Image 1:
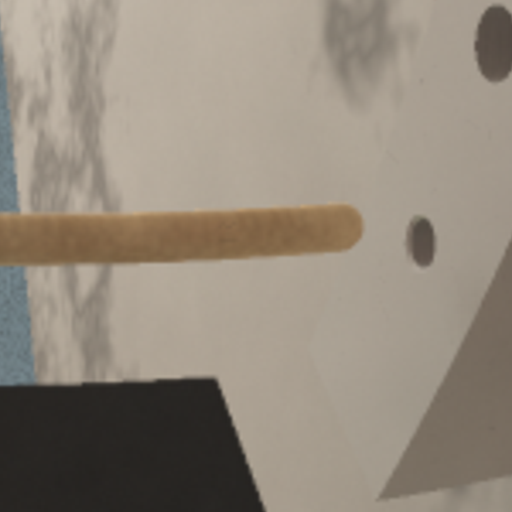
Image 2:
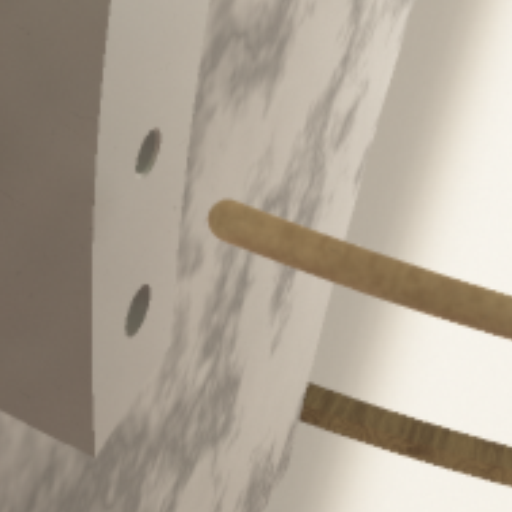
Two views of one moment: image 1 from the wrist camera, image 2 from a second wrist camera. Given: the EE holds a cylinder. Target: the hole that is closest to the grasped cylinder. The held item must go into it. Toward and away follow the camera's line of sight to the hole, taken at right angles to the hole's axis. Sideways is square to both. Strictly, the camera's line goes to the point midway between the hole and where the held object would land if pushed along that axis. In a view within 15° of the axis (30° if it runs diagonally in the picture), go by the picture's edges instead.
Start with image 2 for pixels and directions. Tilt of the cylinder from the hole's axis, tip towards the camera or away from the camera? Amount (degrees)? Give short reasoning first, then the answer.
If it were straight, the cylinder would be seen about 74° from end-on
It's seen about 74° from end-on
Its rear end leans 74 - 74 = 0°
So: 0°

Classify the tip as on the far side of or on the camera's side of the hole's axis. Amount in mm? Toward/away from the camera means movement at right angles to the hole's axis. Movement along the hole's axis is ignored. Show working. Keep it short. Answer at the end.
Image 2: tip at [209, 213], hole at [148, 153]
Image 1: tip at [360, 225], hole at [419, 243]
Let g be the gap along the axis, d the offset away from image 2's camera, and s the offset downward in image 2
s ≈ 4.0 mm
In image 2 it looks 9.6 mm out along the axis: 0.94 g + 0.35 d - 0.01 s = 9.6
In image 1 it looks -2.6 mm across the axis (down is positive): -0.98 d - 0.17 s = -2.6
Solving: g = 9.5 mm, d = 2.0 mm
So: Far side, 2.0 mm
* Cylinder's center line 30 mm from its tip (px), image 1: [94, 239]
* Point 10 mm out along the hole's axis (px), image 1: [342, 251]
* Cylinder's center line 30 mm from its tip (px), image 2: [439, 295]
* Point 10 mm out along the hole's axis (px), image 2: [219, 182]
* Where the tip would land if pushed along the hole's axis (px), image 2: [142, 185]
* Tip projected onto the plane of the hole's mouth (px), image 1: [435, 219]

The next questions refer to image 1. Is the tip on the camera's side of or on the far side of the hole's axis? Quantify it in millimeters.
Camera's side, 3.6 mm

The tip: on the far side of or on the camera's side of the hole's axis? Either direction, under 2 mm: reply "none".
Camera's side
